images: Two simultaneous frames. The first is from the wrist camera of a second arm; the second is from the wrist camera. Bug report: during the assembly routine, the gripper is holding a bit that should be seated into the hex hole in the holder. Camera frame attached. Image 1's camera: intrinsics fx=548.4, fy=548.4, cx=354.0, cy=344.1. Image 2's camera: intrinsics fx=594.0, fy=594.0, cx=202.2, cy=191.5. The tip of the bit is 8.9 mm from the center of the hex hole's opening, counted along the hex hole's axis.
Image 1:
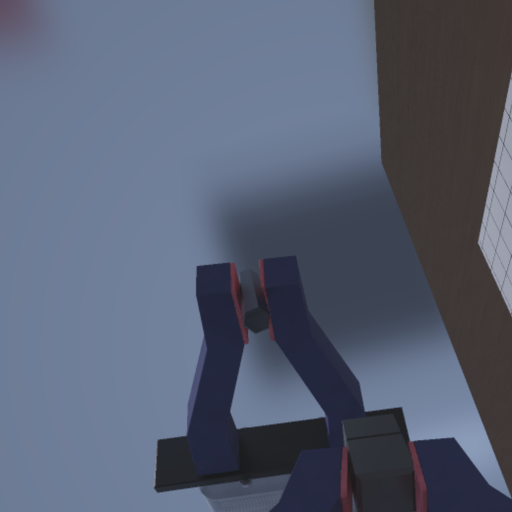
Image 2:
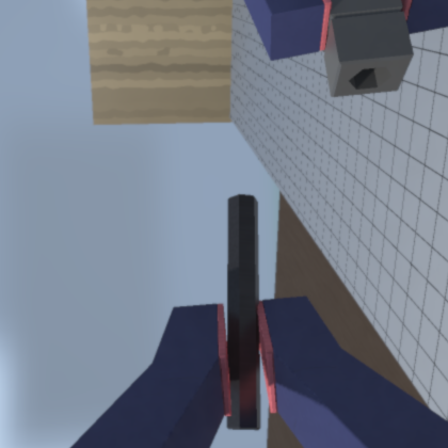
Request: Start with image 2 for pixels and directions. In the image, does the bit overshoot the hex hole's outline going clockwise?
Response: Yes.

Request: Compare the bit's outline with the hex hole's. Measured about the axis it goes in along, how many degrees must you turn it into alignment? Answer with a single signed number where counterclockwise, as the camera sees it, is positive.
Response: +17 degrees

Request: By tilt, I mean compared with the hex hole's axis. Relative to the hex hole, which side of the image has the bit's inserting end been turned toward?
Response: Right

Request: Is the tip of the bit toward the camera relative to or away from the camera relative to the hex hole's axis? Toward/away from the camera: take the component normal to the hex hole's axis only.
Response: away

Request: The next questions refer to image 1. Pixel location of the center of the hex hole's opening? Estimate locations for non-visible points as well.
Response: (368, 436)

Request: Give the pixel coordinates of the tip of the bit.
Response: (257, 321)

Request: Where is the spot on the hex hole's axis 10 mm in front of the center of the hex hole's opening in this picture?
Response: (362, 417)

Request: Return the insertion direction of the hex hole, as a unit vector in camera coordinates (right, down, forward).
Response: [0.13, 0.34, -0.93]

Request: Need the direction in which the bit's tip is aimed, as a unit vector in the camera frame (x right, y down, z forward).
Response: [0.22, 0.33, -0.92]

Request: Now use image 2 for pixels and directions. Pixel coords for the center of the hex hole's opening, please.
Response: (370, 78)

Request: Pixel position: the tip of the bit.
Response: (242, 198)

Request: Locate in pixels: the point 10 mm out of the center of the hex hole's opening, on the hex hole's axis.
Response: (380, 130)

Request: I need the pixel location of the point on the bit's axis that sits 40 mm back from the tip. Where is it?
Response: (243, 395)

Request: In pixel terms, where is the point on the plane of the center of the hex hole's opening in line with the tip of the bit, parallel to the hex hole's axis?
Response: (239, 160)

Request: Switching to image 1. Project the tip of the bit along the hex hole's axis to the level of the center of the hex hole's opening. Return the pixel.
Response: (255, 333)

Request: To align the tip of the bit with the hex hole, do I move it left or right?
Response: right

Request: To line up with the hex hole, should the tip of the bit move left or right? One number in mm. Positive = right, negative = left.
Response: 21.8
